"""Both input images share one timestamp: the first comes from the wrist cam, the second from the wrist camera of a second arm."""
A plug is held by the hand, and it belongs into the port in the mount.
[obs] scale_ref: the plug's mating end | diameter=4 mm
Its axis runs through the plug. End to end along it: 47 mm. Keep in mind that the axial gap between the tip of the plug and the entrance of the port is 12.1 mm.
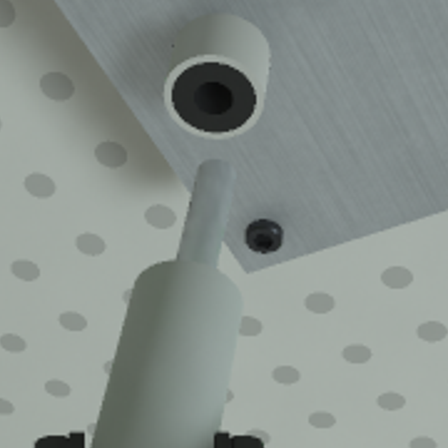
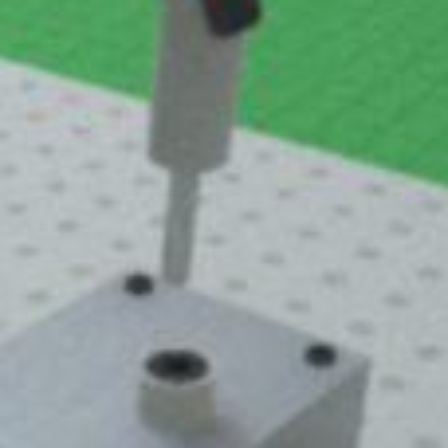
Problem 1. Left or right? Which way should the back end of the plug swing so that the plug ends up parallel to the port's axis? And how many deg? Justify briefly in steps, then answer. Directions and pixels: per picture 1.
Tip at (217, 170)
30 mm back along its center line: (164, 400)
If it were straight, that would be at (177, 396)
The difference has a component of 11.6 px left
At about 11.48 px/mm, that's 11.6 / 11.48 = 1.0 mm
Its back end leans asin(1.0 / 30) = 2° that way, so its tip points right
So: 2 deg right

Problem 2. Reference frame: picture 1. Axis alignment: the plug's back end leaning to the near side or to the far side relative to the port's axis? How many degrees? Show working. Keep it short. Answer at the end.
If it were straight, the plug would be seen about 40° from end-on
It's seen about 42° from end-on
Its back end leans 42 - 40 = 2° to the far side, so its tip points to the near side
So: 2 deg to the far side
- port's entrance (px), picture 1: (213, 98)
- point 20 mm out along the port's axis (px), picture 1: (189, 224)
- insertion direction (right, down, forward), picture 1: [0.15, -0.78, 0.61]
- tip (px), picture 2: (174, 281)
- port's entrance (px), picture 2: (177, 366)
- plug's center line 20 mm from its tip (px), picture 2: (189, 140)
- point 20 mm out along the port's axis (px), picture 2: (185, 232)
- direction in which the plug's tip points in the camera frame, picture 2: [-0.03, 0.77, 0.64]
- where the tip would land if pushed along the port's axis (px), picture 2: (169, 360)
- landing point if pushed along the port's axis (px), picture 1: (230, 96)

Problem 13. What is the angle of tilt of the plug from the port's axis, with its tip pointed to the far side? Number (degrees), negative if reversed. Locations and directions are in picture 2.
1
